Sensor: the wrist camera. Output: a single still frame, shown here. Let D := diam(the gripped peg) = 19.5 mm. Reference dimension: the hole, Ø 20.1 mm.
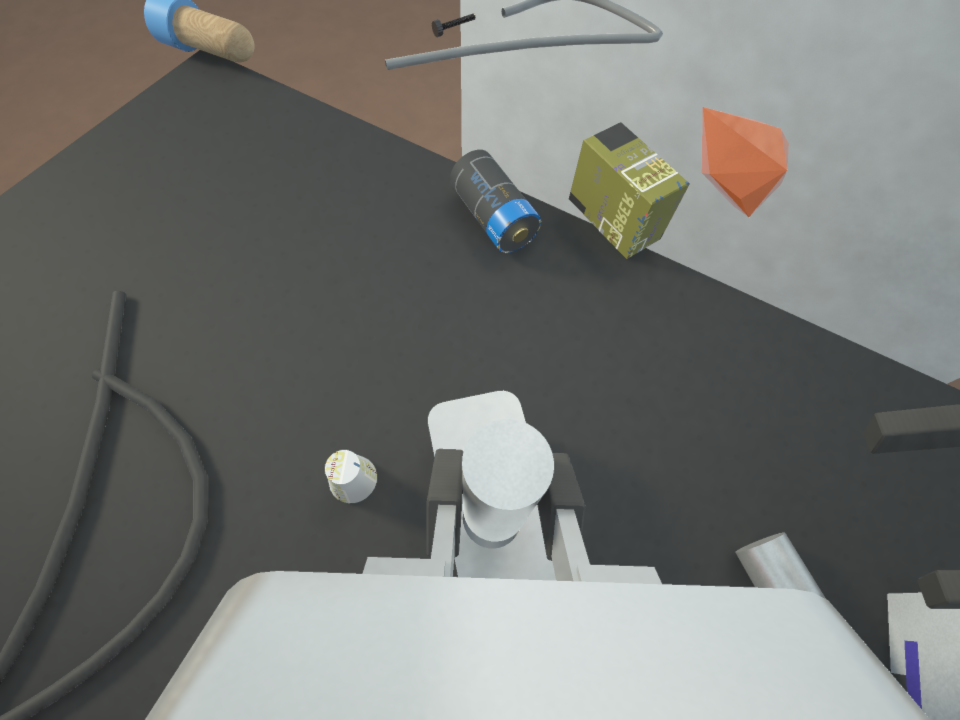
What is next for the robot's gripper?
It's lined up and straight, so push it straight in.
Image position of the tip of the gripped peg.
[494, 508]
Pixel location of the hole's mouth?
[492, 517]
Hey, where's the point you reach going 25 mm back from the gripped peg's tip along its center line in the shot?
[499, 491]
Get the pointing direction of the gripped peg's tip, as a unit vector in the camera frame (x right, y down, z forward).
[-0.03, 0.44, 0.90]
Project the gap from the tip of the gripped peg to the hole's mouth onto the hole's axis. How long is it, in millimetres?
Hard to tell when looking along the axis: probably 15 to 34 mm. A side view would help.
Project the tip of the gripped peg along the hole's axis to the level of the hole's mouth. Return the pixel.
[492, 517]
